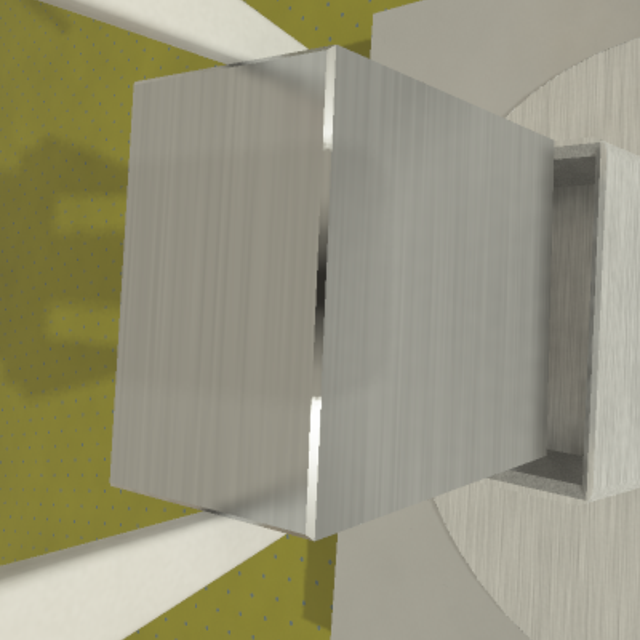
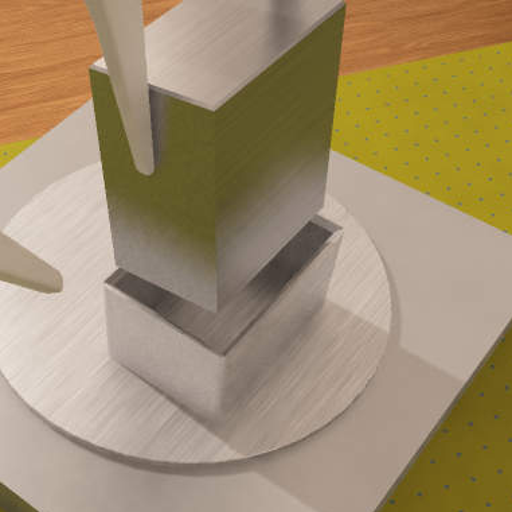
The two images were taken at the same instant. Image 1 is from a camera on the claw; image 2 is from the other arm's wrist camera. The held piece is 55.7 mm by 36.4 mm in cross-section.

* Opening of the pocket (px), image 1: [491, 311]
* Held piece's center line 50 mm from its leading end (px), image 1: [281, 286]

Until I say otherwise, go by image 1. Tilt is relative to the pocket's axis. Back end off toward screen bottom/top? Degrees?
Toward screen bottom, 1.8°

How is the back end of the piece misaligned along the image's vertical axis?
Tilted down
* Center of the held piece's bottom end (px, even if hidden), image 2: [221, 237]
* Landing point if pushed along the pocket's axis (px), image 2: [219, 260]
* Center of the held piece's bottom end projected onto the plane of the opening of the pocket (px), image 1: [493, 295]

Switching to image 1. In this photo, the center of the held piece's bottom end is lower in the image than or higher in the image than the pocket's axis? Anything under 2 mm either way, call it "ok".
Higher

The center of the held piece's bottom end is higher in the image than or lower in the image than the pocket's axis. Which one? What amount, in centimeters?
Higher, 0.33 cm
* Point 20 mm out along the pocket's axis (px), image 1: [427, 307]
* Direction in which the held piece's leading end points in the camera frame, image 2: [0.09, 0.63, 0.77]
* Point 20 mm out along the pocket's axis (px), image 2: [231, 206]
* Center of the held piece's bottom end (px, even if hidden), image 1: [463, 292]

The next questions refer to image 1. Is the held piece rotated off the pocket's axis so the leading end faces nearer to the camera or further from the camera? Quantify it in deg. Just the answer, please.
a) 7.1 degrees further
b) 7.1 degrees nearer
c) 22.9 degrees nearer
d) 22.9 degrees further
a

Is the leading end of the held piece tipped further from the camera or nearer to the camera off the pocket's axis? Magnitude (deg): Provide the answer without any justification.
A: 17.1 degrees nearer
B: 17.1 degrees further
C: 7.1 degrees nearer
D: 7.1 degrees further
D
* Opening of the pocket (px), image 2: [225, 254]
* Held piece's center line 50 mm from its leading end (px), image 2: [220, 81]
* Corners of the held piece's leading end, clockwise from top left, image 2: [119, 266], [225, 172], [320, 208], [216, 313]

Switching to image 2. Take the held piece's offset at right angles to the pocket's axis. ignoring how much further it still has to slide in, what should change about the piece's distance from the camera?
make it farther

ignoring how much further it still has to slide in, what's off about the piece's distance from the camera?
it's too close
